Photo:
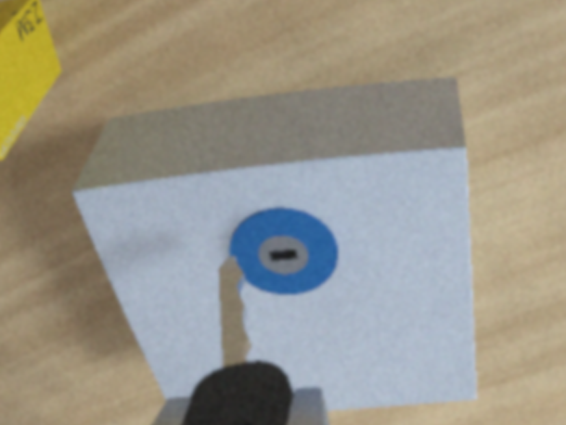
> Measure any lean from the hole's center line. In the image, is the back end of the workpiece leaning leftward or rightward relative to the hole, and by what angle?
Rightward, 10°
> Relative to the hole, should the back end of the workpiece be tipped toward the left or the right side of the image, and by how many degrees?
Toward the left side, 10 degrees
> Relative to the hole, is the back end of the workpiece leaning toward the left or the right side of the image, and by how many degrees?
Toward the right side, 10 degrees
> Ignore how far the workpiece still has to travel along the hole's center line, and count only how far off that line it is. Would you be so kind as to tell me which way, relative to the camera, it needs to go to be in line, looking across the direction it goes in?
Away from the camera
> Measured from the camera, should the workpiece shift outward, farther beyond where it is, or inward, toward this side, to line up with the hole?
Outward
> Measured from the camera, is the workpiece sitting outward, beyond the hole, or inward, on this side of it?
Inward
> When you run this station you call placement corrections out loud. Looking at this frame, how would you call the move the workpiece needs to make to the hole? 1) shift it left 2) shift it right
2
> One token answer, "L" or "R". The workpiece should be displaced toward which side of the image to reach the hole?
R
